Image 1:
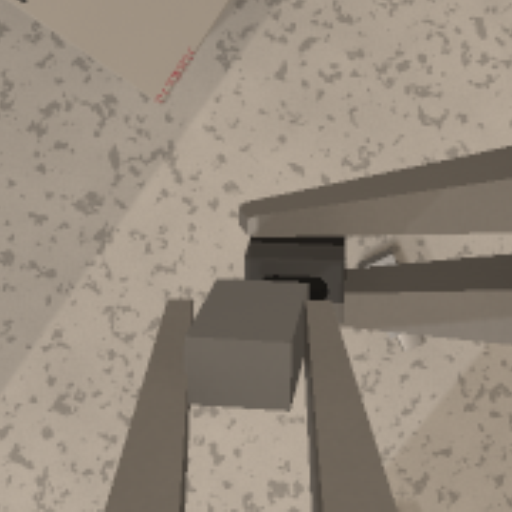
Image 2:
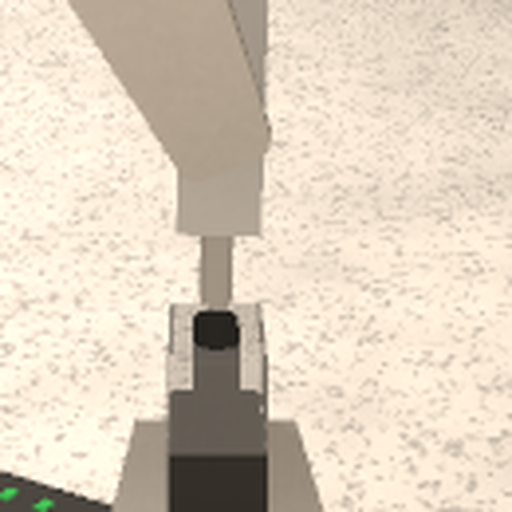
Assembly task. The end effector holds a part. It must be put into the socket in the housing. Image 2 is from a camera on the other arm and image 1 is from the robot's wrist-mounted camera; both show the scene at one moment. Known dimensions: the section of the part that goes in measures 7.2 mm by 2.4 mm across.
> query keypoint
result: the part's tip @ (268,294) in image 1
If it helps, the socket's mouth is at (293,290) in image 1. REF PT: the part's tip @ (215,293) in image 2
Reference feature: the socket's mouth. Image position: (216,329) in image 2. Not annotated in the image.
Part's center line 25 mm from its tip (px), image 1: (238,368)
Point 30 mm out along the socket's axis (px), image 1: (277,391)
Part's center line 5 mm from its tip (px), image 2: (217,227)
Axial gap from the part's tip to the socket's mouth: 1.6 mm
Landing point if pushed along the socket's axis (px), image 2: (215,314)
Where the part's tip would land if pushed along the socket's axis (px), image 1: (268,290)
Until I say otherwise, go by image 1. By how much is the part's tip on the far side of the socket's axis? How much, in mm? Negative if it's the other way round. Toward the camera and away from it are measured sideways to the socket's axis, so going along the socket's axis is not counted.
0.6
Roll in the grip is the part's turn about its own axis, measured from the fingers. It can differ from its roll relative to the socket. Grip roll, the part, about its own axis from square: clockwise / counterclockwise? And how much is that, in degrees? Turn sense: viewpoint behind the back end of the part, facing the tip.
0°
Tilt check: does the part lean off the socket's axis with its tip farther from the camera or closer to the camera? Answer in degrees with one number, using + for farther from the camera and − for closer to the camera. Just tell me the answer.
1
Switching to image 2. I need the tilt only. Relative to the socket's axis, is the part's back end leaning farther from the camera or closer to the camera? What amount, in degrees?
Farther, 3°
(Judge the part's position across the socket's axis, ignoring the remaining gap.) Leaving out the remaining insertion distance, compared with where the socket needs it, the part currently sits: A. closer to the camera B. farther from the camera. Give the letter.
B
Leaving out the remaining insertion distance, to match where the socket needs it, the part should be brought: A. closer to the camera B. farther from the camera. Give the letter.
A
